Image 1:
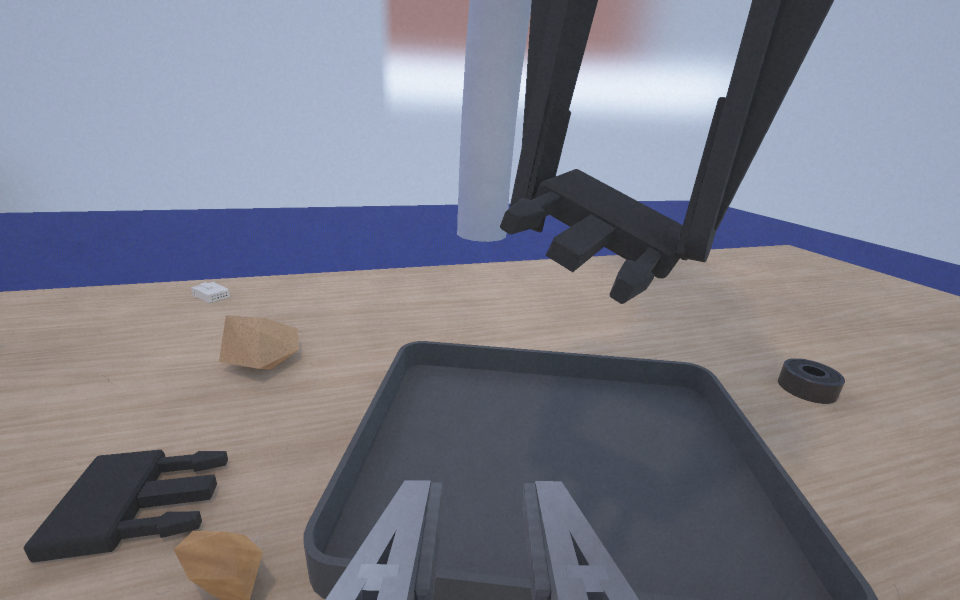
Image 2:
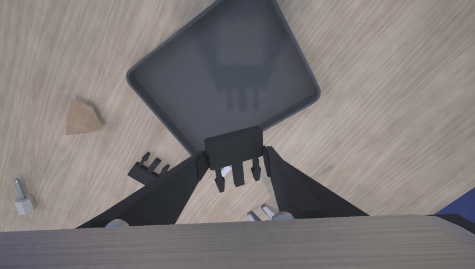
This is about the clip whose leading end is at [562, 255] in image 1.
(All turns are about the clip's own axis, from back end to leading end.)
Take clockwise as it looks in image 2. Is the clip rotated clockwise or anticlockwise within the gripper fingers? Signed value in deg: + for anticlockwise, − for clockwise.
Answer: 20

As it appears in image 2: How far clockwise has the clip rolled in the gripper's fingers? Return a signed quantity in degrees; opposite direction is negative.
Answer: -20

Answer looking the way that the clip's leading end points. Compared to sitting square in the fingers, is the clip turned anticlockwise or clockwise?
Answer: Anticlockwise

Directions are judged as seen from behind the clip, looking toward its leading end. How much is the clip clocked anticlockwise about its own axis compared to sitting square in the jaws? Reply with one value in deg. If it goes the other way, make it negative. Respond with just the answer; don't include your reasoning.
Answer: 20
